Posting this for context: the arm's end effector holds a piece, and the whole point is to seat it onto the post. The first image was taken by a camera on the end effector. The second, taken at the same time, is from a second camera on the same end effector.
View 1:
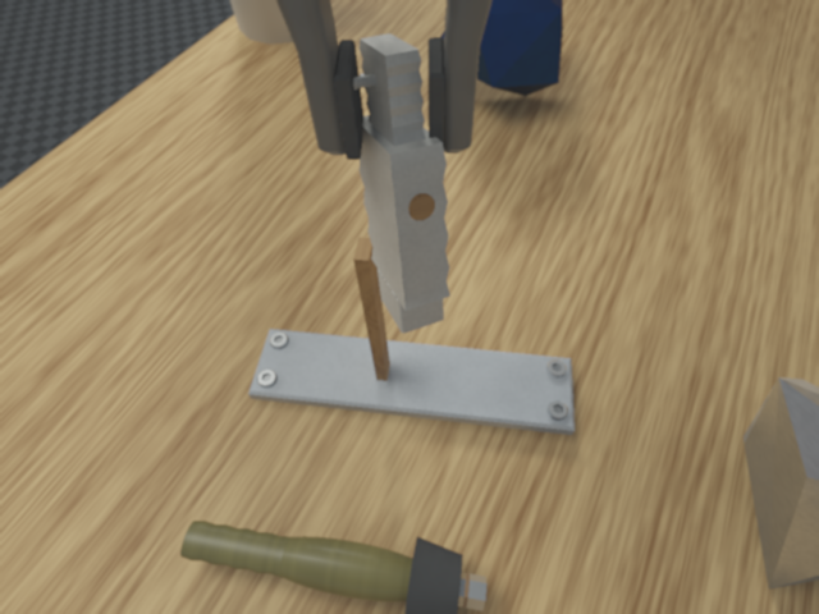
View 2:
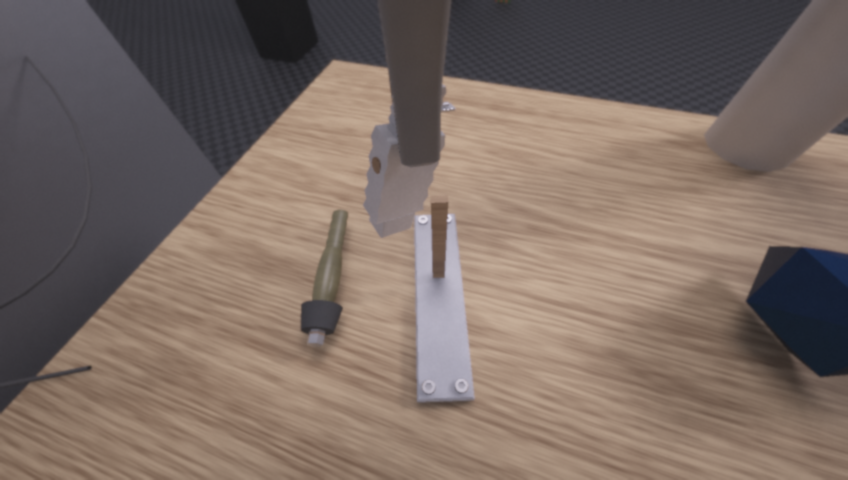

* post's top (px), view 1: [363, 248]
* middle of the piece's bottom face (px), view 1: [412, 309]
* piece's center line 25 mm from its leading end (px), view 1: [402, 203]
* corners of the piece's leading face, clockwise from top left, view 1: [380, 299], [420, 286], [445, 320], [402, 335]
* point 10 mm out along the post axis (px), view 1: [358, 219]
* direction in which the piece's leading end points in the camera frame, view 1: [0.07, 0.76, 0.64]
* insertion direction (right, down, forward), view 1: [0.03, 0.56, 0.83]
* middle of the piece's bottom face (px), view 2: [390, 224]
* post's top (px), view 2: [439, 198]
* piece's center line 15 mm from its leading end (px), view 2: [396, 193]
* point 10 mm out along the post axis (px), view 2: [439, 180]
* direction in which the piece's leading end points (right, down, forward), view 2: [-0.23, 0.61, 0.76]
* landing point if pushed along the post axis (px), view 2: [391, 230]
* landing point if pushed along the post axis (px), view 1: [412, 319]
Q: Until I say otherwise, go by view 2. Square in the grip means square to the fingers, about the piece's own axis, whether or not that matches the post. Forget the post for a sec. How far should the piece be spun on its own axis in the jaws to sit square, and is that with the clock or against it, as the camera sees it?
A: 24 degrees with the clock
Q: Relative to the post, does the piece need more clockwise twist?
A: Yes.
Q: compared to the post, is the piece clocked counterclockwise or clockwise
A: counterclockwise
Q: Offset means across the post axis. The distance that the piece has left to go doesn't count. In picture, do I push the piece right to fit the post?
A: Yes
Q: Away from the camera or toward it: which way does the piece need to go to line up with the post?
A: away
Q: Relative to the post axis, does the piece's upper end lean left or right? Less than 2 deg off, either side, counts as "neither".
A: right
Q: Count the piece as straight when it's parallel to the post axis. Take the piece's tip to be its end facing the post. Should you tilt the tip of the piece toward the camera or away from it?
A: away
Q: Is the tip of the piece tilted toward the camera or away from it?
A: toward
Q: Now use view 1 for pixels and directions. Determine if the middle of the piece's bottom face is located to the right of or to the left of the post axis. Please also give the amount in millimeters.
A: 9.1 mm right
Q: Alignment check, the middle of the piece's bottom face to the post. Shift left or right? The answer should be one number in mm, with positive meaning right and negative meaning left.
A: -9.1
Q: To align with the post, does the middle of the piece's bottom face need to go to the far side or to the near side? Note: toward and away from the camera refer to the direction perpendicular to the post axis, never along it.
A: far side
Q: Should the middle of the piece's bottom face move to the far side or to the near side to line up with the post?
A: far side
